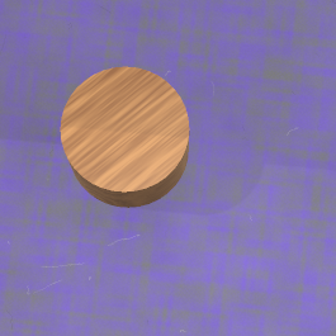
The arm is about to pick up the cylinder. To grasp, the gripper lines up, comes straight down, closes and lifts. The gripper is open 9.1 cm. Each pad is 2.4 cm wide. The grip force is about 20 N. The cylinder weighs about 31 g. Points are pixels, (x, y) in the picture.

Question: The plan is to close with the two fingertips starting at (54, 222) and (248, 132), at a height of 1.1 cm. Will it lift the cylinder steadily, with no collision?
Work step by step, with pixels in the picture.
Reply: Way in: clear.
The fingers overlap it by 1.3 cm from their tips.
Width at the pads: 4.9 cm
Once gripped, the pads press on it about 20° from head-on.
Weight: about 31 g
Center of mass: (126, 139), 1.8 cm horizontally from the middle of where it's gripped
The pads can hold that.
Answer: Yes.
